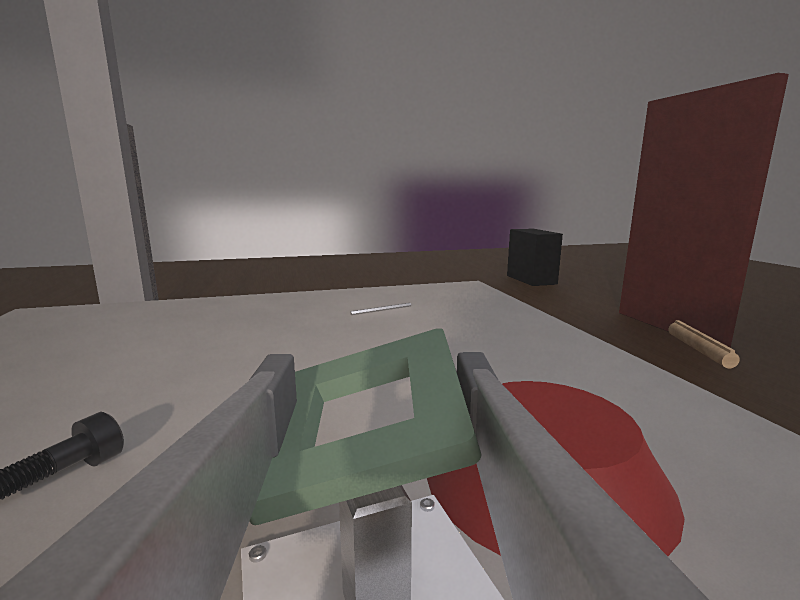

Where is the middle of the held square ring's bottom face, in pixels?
x=367, y=418
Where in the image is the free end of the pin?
x=373, y=486
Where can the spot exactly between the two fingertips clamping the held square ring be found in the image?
x=376, y=381
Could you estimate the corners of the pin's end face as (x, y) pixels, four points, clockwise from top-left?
x=344, y=477, x=388, y=466, x=405, y=495, x=356, y=508
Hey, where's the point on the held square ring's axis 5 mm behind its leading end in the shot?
x=360, y=403
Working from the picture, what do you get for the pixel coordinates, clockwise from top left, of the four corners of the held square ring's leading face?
x=294, y=390, x=447, y=344, x=484, y=463, x=247, y=529
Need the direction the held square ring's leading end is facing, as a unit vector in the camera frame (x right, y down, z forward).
[0.31, 0.88, 0.36]
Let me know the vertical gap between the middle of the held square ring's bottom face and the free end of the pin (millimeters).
21 mm
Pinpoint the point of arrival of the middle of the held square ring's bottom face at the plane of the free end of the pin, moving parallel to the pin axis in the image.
x=368, y=487
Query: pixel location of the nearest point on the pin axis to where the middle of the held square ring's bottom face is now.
x=372, y=417
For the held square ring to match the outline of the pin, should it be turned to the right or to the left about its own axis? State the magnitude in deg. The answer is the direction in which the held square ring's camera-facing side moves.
right, 20 deg
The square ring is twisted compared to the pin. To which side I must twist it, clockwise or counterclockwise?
Counterclockwise
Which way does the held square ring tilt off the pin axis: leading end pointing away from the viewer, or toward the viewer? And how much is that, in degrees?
away, 6 deg
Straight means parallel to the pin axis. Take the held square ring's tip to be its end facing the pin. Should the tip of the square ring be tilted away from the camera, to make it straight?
No
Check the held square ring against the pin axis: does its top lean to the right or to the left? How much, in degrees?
left, 18 deg
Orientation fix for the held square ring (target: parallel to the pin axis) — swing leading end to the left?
yes
